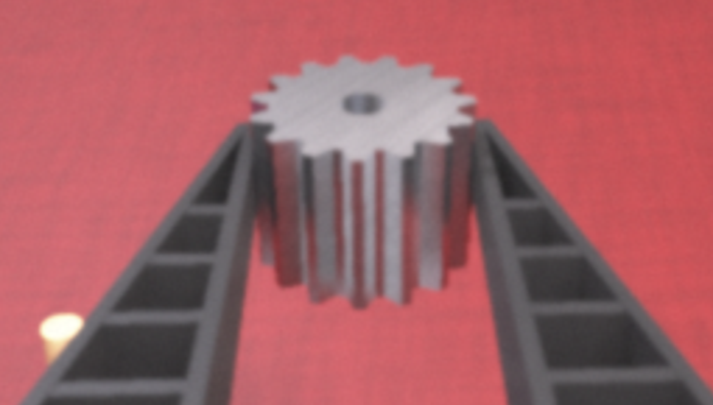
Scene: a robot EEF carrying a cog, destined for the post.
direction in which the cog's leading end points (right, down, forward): [-0.01, 0.87, 0.50]
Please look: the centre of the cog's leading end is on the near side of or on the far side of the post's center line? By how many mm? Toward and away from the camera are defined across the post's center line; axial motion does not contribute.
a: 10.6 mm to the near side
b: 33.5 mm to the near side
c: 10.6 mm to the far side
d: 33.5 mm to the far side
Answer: c
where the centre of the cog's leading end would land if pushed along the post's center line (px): [365, 249]
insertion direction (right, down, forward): [0.00, 0.89, 0.46]
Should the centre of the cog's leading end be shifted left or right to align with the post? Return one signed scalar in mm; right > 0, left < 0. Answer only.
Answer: -41.2
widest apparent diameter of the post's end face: 41 px
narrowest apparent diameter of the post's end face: 22 px
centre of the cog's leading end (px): [365, 244]
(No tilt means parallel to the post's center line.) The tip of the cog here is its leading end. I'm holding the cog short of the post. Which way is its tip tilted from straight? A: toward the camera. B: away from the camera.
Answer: B
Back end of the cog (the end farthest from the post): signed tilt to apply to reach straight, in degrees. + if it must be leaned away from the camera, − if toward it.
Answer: 2°
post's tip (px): [61, 326]
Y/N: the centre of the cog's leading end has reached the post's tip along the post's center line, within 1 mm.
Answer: yes
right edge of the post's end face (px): [81, 324]
